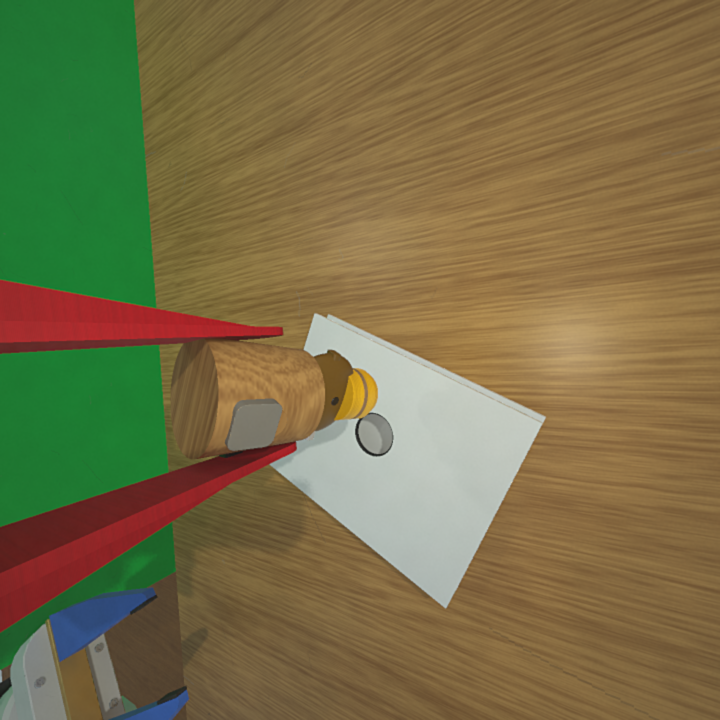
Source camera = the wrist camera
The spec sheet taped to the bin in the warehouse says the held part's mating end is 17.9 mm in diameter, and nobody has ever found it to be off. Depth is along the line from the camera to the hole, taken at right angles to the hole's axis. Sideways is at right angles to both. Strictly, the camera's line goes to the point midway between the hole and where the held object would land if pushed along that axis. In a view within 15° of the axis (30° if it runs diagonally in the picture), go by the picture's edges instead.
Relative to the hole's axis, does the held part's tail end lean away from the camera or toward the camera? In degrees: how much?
Away, 10°
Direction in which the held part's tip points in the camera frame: [0.71, 0.05, 0.71]
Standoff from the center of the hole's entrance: 28 mm
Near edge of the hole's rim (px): (390,429)
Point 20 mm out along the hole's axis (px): (348,445)
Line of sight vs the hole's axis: 34°
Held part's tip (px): (363,393)
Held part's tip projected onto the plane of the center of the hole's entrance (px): (397,384)

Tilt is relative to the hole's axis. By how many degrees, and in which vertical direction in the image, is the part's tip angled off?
10° down

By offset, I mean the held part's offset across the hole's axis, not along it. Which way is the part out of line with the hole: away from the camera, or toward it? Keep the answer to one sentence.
It is out of line toward the camera.

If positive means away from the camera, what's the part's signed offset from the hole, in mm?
-20 mm
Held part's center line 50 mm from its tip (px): (231,395)
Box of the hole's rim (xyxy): [356, 414, 391, 454]
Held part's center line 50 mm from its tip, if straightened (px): (256,419)
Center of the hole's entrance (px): (373,434)
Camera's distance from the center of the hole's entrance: 16.8 cm
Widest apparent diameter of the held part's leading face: 40 px
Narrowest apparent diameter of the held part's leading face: 29 px
